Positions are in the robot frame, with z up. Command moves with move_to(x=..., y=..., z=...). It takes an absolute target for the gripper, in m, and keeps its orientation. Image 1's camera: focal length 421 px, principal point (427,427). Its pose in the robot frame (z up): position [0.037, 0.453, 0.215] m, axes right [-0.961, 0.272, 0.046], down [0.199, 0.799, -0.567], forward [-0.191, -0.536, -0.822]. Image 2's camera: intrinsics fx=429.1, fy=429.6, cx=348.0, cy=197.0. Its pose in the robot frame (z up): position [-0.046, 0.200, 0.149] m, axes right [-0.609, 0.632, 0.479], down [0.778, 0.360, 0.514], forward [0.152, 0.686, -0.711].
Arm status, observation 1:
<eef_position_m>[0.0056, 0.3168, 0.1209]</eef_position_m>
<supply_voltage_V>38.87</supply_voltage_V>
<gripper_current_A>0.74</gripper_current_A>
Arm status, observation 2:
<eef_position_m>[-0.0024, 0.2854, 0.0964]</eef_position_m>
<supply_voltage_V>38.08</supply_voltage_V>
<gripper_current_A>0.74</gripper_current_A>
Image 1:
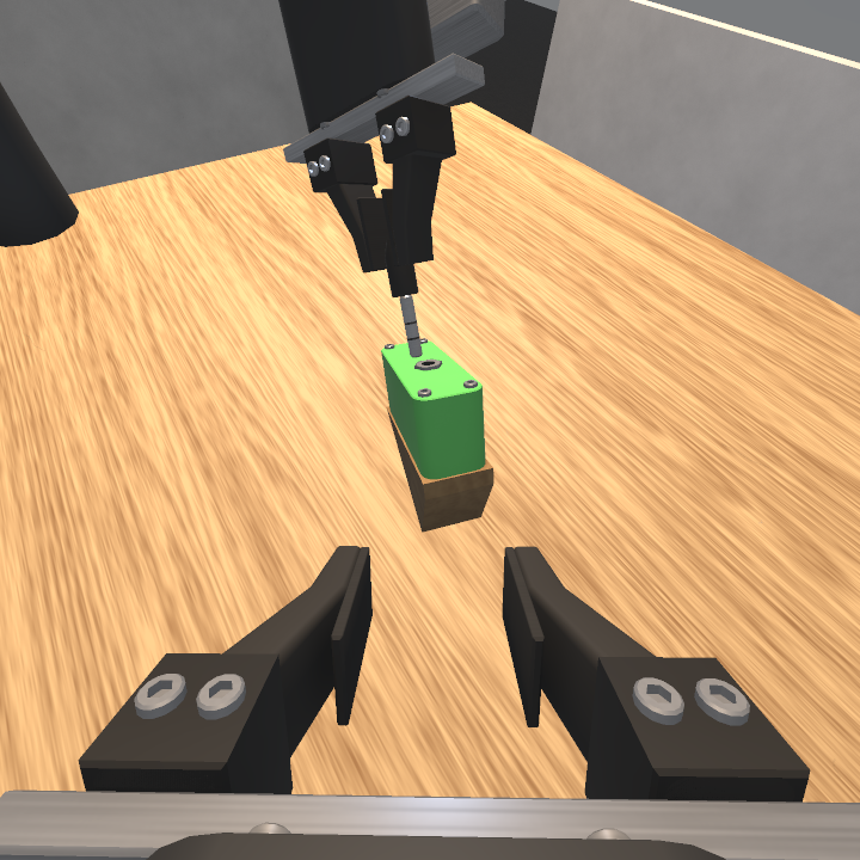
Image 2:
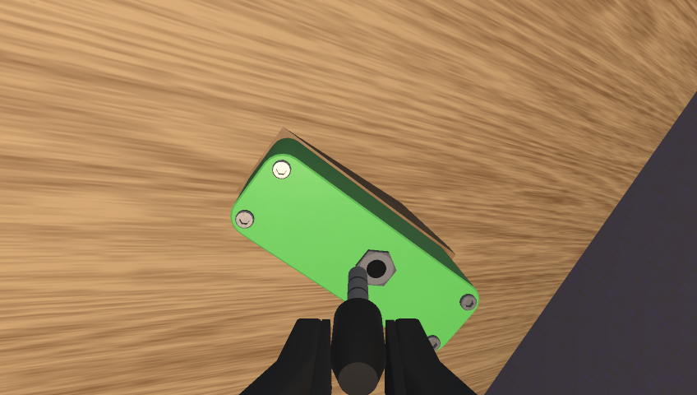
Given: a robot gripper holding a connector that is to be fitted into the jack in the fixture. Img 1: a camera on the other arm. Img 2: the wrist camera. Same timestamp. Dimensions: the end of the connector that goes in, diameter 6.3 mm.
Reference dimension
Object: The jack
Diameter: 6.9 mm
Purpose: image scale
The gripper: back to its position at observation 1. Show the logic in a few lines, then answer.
Now at [-0.0024, 0.2854, 0.0964]
Move by [0.0080, 0.0314, 0.0245]
x: -0.0024 + 0.0080 = 0.0056
y: 0.2854 + 0.0314 = 0.3168
z: 0.0964 + 0.0245 = 0.1209
=> move_to(x=0.0056, y=0.3168, z=0.1209)

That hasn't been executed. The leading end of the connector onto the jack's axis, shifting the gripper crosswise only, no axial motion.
move_to(x=-0.0067, y=0.2899, z=0.0990)
